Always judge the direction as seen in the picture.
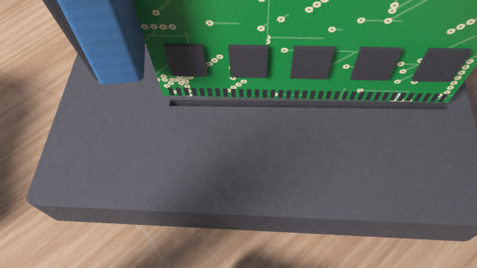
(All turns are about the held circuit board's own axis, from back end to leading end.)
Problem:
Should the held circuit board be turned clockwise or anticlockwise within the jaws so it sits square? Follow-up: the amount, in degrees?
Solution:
8.1 deg anticlockwise
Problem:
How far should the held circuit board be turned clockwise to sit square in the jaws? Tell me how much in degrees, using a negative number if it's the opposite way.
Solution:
-8.1
